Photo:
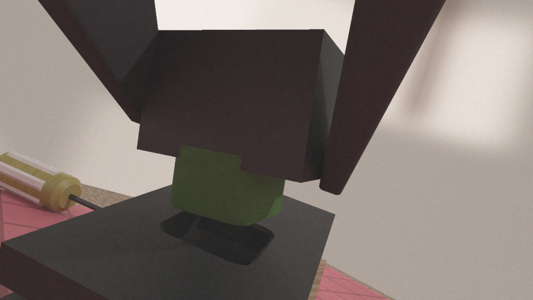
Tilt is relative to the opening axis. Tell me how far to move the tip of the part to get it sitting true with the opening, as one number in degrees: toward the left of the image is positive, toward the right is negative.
8°
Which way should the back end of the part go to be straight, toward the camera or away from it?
Toward the camera, by 8°.
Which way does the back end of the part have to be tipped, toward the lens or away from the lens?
Toward the lens
